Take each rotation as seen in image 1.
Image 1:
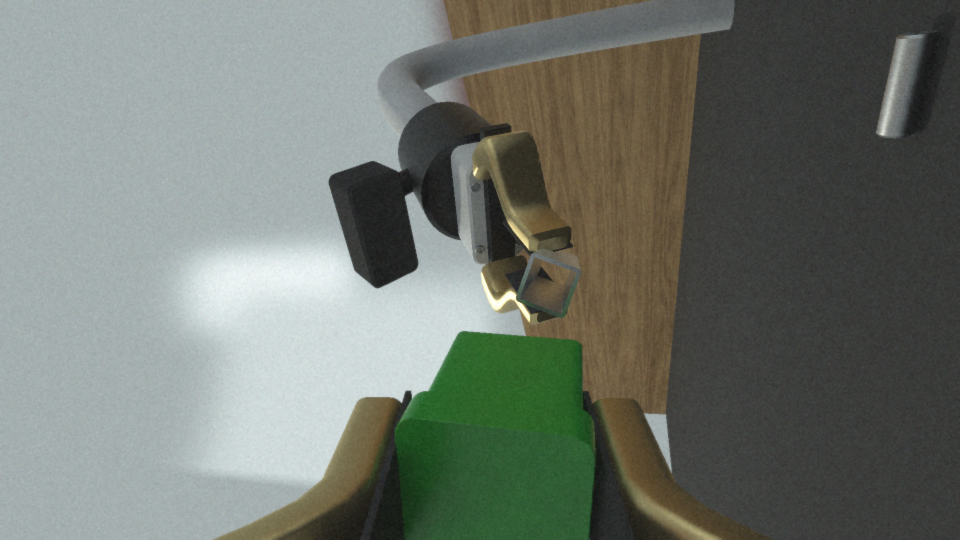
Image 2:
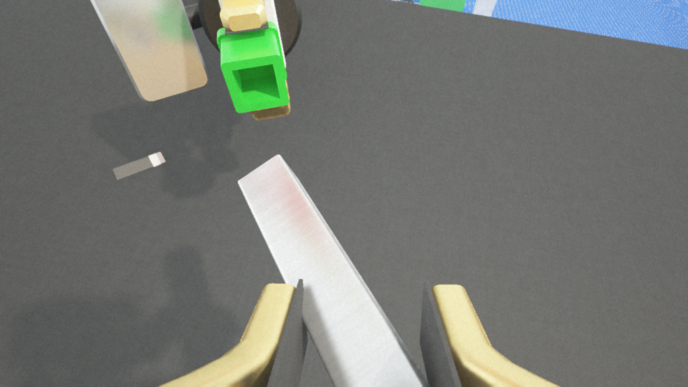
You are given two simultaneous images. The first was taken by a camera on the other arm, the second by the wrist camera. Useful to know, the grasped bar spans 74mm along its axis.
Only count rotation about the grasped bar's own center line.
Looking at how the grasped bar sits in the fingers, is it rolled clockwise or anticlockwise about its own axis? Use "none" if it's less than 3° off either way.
clockwise
